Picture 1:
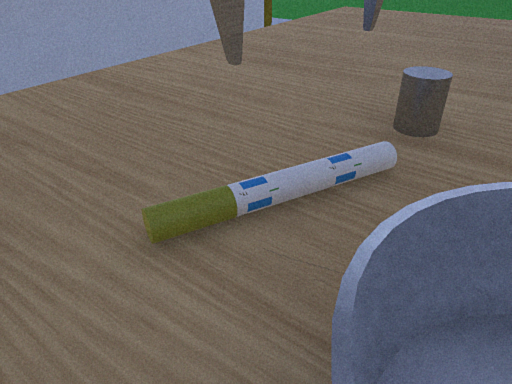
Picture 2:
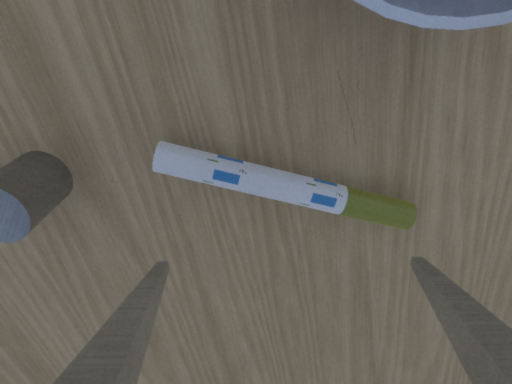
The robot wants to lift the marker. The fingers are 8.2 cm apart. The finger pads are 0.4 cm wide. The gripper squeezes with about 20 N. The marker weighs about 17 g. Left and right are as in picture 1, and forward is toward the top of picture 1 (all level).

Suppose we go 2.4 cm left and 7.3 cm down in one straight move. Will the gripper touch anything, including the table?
Yes
